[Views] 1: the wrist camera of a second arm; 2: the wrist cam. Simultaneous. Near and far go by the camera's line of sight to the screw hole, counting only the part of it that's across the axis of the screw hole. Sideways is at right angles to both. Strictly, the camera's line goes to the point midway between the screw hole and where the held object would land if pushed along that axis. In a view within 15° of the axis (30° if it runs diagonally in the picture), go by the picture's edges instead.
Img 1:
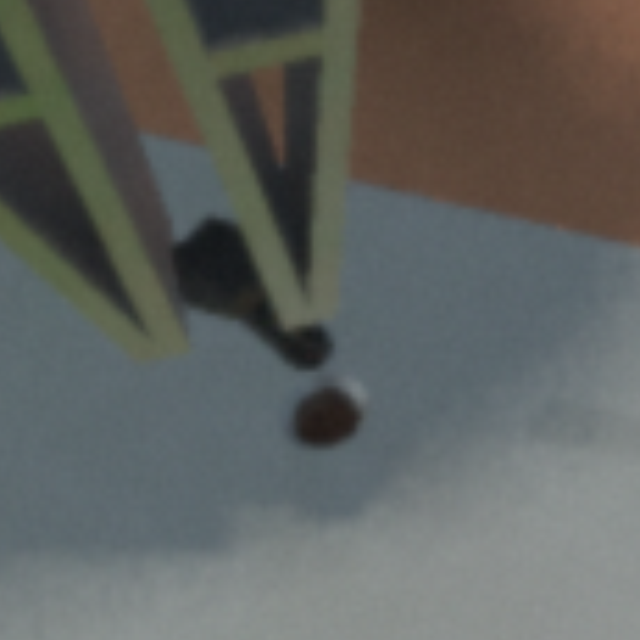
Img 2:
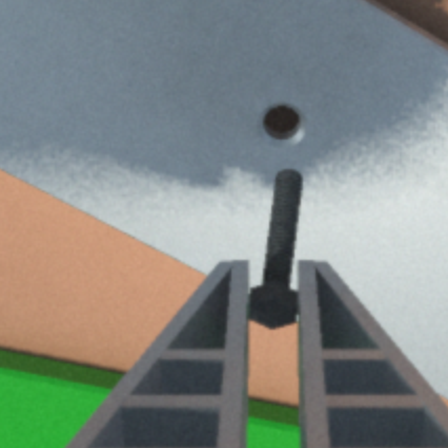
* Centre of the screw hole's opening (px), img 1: (324, 411)
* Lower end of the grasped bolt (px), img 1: (308, 347)
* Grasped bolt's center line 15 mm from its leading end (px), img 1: (236, 280)
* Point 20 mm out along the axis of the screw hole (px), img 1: (246, 219)
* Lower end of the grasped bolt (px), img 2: (289, 177)
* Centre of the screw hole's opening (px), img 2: (281, 125)
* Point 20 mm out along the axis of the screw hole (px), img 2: (282, 214)
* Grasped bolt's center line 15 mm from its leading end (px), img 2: (275, 287)
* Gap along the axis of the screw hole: 0.9 cm
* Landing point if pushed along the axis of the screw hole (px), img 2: (288, 139)
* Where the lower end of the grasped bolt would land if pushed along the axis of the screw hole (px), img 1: (341, 431)
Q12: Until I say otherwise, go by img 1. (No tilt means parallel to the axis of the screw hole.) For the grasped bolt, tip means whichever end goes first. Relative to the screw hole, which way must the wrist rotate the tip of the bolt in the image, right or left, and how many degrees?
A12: Left, 8.3 degrees
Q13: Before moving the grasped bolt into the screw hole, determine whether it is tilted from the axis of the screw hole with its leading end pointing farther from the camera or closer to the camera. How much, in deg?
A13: Farther, 17.2°
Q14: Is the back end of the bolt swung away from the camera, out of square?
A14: No
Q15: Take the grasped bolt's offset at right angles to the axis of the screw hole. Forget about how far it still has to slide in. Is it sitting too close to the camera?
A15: Yes
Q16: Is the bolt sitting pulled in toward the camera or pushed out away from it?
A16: Pulled in toward the camera, 2 mm.
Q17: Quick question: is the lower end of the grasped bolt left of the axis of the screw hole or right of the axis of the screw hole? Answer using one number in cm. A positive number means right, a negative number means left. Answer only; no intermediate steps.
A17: 0.1
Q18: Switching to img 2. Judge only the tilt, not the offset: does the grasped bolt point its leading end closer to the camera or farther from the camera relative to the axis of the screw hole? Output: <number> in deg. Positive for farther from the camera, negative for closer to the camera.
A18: -18.1
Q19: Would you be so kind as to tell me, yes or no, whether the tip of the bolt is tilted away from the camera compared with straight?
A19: No
